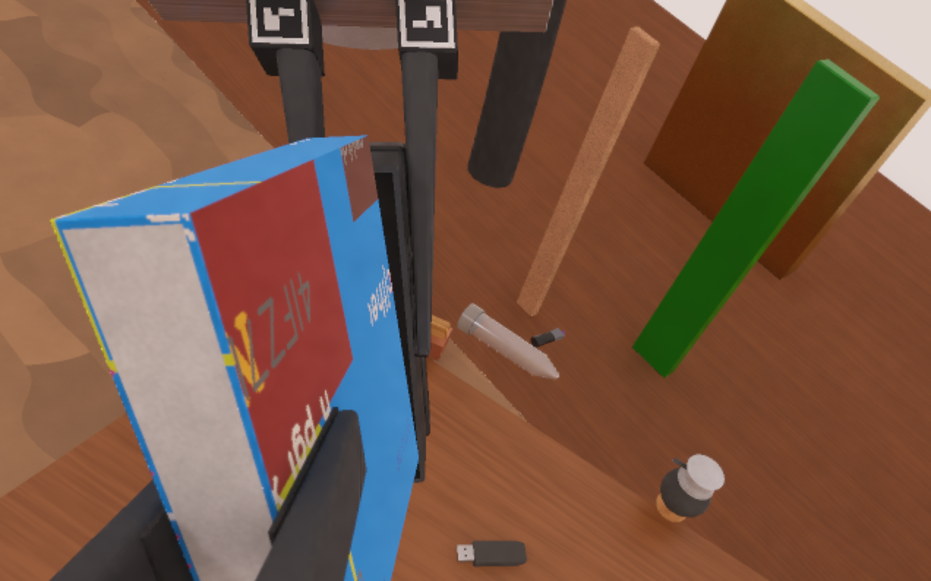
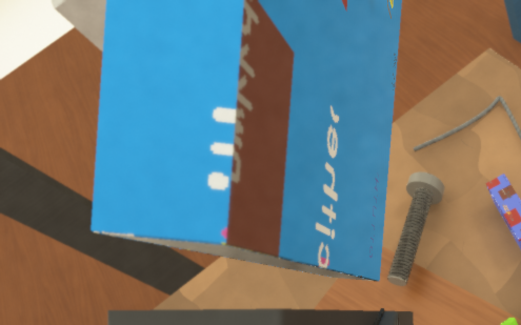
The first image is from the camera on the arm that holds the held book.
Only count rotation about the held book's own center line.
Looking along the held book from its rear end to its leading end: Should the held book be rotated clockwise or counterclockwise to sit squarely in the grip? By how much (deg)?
Clockwise, 2°
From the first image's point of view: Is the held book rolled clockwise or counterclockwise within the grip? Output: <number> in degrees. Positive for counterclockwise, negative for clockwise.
+2
